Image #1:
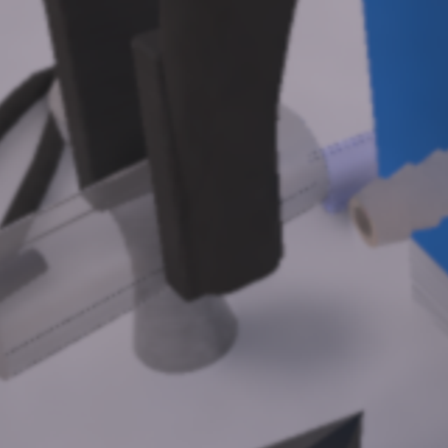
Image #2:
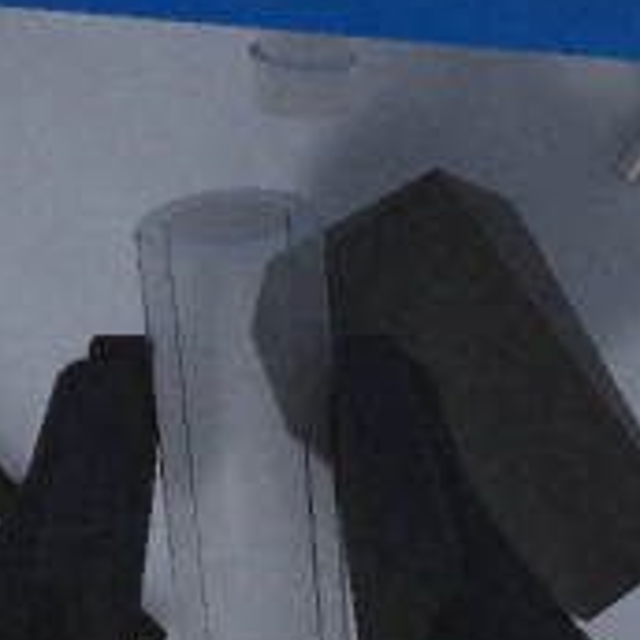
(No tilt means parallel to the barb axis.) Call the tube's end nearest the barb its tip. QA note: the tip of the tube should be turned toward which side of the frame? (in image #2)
Right

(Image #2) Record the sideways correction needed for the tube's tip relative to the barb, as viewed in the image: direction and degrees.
Right, 10°

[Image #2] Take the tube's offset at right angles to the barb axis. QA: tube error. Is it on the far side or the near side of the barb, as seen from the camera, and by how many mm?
Near side, 13.0 mm

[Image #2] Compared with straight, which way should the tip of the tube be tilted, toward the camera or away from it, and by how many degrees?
Toward the camera, 3°

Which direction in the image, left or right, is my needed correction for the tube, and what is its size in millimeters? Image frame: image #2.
Right, 5.3 mm

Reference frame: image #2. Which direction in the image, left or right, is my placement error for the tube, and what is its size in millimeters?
Left, 5.3 mm
